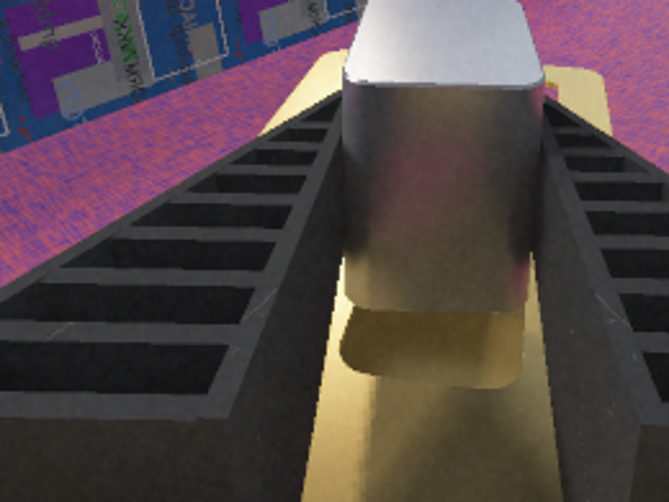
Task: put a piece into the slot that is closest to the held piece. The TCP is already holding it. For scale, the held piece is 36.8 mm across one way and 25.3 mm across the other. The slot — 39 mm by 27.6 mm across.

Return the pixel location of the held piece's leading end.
(437, 230)
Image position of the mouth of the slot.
(443, 288)
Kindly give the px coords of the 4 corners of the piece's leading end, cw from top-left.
(368, 167), (510, 171), (532, 316), (339, 311)
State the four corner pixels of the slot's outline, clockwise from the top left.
(386, 213), (529, 227), (521, 394), (329, 369)
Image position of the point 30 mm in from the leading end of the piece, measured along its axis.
(444, 49)
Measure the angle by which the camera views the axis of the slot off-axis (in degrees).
50.6 deg
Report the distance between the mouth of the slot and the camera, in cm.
13.2 cm
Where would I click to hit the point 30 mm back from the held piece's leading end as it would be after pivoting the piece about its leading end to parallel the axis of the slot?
(442, 50)
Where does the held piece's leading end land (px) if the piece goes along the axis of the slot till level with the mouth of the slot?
(436, 307)
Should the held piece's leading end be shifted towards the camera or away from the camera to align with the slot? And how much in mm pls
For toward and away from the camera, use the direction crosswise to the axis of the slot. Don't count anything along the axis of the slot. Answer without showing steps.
away, 4 mm
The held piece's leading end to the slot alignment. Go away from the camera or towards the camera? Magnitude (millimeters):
away, 4 mm
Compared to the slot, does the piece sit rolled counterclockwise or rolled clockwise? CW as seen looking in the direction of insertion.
counterclockwise
